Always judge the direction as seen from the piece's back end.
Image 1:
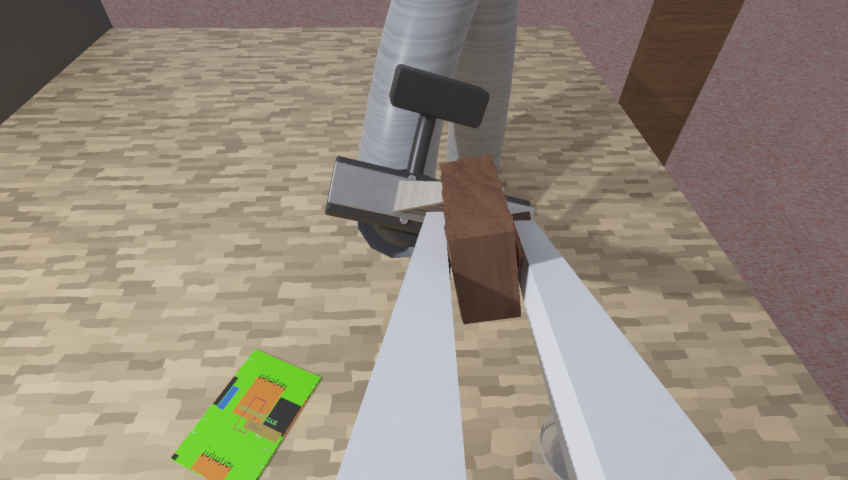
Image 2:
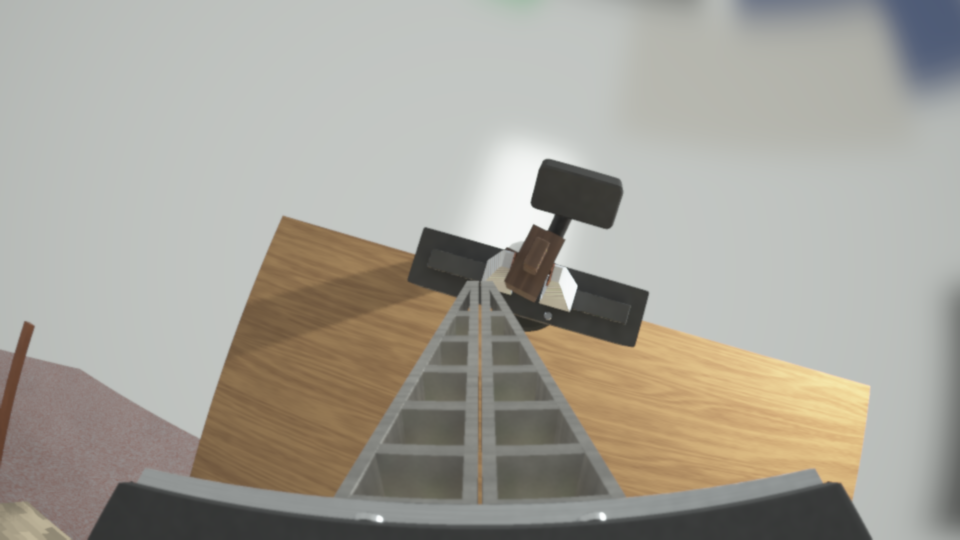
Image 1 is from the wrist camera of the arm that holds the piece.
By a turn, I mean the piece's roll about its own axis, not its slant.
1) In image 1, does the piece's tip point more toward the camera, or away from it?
away
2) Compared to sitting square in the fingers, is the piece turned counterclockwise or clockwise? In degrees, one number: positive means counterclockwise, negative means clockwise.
11
